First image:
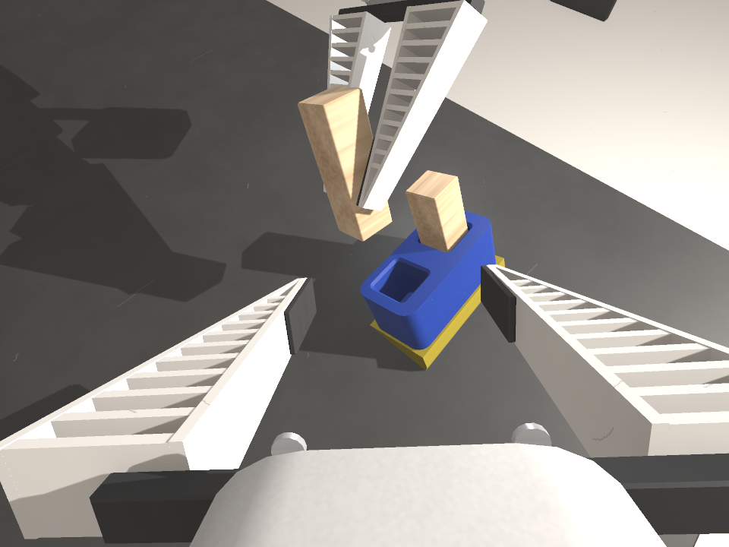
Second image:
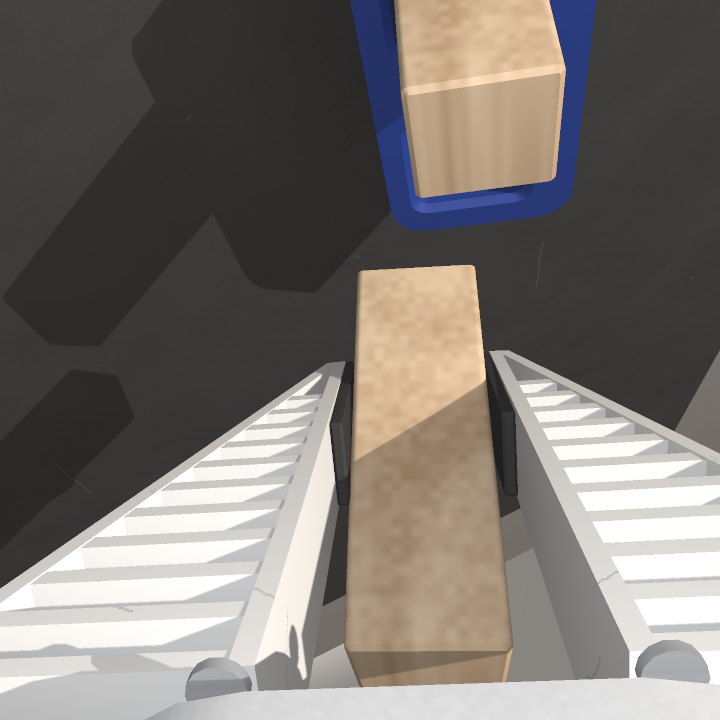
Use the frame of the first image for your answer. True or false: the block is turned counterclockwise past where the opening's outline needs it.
False
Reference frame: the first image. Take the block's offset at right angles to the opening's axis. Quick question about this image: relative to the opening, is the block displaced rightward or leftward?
It's displaced leftward.
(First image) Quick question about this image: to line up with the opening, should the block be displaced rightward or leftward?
It should be displaced rightward.
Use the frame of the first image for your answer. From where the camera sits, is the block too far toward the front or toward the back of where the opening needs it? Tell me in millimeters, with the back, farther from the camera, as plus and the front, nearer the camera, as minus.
+14 mm
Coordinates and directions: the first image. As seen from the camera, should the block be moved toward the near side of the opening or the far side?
near
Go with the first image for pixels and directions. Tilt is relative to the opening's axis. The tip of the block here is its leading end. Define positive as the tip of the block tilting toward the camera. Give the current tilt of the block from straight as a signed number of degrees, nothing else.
6
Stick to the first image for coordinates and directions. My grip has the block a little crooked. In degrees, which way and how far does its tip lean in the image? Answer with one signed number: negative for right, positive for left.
6°
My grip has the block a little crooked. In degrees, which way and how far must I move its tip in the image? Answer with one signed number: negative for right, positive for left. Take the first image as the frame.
-6°
